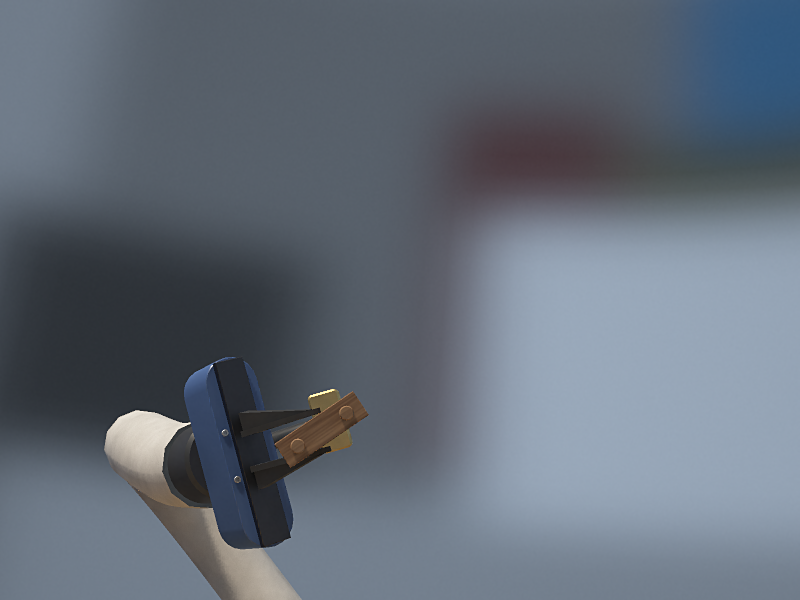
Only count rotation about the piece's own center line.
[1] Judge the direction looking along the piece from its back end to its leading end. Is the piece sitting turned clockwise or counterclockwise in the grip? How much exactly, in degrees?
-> 18° clockwise
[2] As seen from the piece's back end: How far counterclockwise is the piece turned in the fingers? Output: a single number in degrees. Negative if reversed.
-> -18
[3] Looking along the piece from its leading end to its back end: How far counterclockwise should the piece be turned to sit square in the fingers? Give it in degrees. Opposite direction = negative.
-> -18
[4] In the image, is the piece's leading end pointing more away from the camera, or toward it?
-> Toward
